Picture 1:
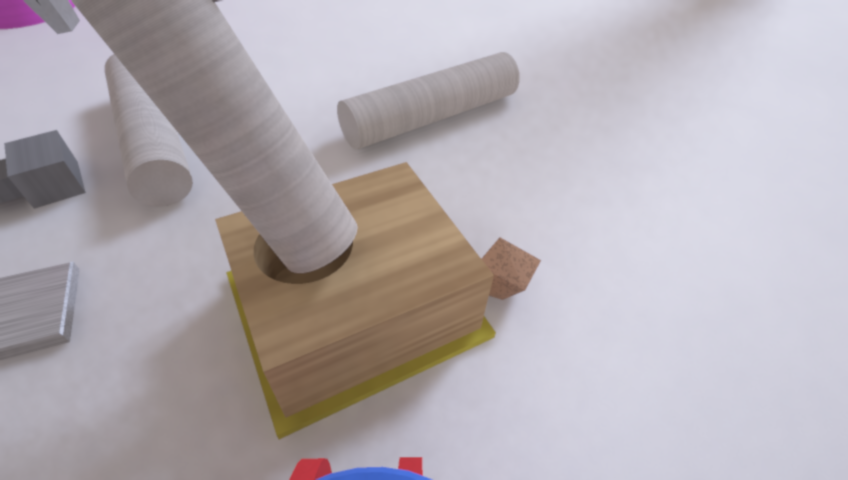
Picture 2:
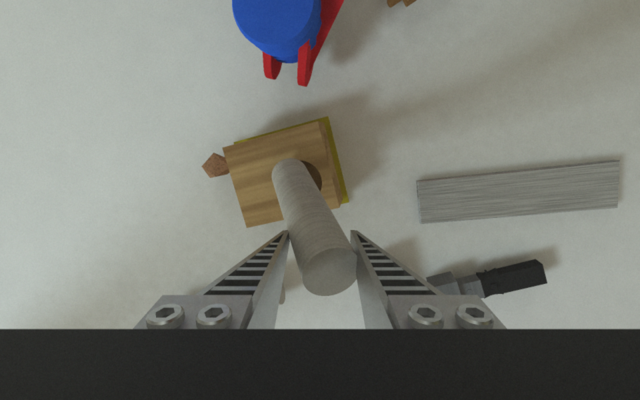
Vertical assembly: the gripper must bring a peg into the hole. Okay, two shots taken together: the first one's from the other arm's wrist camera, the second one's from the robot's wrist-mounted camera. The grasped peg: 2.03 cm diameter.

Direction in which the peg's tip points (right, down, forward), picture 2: [-0.25, -0.45, 0.85]
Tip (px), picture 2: (289, 175)
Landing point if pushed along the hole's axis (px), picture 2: (291, 174)
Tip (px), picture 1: (321, 243)
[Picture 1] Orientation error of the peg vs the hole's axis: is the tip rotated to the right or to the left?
Right
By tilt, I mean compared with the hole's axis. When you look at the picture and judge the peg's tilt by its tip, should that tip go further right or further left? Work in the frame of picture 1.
The tip should go further left.
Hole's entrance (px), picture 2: (299, 182)
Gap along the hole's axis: 4.8 mm
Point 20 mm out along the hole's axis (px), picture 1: (290, 187)
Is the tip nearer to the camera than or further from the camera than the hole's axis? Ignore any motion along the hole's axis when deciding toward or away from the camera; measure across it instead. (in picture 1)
Nearer
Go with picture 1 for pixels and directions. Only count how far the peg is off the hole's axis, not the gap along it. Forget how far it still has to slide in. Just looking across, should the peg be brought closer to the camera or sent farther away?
farther away
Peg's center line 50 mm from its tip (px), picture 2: (309, 220)
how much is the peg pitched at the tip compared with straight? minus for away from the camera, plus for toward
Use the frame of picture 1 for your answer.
+18°
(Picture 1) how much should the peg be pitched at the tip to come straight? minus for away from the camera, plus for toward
-18°
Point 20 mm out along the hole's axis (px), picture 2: (291, 188)
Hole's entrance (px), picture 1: (303, 244)
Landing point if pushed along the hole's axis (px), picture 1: (323, 255)
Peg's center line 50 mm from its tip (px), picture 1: (185, 54)
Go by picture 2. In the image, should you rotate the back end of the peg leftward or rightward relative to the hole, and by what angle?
Leftward, 23°
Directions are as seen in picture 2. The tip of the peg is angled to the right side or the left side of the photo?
It is angled to the left side.
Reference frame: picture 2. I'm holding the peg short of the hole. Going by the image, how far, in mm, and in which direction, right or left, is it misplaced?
4.8 mm, left
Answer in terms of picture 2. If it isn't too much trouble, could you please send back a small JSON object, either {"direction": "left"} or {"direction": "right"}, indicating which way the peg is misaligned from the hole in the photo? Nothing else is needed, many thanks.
{"direction": "left"}
